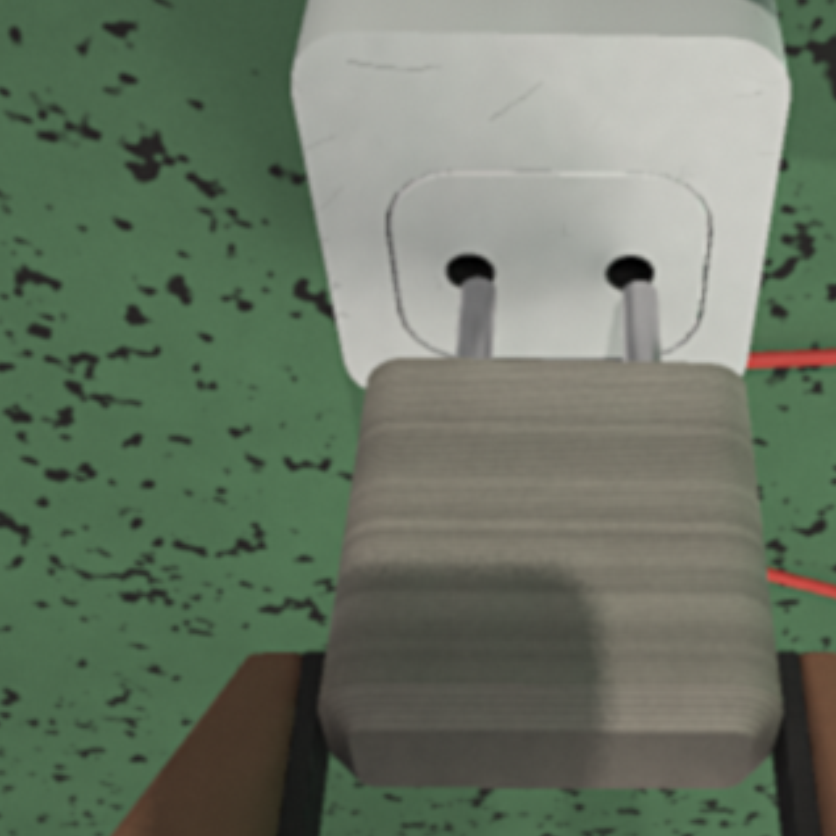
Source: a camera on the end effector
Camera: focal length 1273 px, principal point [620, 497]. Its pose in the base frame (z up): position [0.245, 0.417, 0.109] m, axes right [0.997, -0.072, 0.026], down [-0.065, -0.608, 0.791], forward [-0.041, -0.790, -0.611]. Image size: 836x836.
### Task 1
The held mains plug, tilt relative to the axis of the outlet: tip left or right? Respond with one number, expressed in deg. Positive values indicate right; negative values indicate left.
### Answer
0
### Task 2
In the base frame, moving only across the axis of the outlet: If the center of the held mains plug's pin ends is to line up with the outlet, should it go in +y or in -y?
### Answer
+y
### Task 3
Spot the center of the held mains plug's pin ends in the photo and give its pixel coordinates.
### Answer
[559, 290]
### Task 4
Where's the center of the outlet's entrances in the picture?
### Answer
[550, 273]
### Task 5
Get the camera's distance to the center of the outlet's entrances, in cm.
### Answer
15.4 cm
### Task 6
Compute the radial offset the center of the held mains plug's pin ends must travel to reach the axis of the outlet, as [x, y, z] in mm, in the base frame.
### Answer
[-1.0, 0.7, 0.0]
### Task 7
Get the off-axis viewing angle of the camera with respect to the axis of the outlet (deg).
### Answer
42 degrees
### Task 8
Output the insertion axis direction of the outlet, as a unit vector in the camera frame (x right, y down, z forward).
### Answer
[-0.03, -0.79, 0.61]
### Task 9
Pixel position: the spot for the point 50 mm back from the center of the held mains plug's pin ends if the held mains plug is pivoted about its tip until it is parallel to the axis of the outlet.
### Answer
[558, 656]
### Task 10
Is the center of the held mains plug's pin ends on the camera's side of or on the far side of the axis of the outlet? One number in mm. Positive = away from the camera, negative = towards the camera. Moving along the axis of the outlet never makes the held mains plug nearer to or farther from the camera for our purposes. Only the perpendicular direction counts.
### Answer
+0.6
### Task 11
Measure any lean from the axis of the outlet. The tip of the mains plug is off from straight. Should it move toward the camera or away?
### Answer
toward
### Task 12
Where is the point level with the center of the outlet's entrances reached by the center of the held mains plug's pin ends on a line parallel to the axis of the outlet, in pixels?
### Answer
[559, 276]
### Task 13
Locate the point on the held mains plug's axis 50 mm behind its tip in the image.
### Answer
[553, 648]
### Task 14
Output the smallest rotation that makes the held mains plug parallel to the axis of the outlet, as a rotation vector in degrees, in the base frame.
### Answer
[2, 0, 0]
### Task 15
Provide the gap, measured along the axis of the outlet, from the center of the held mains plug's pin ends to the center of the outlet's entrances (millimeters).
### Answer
2.4 mm
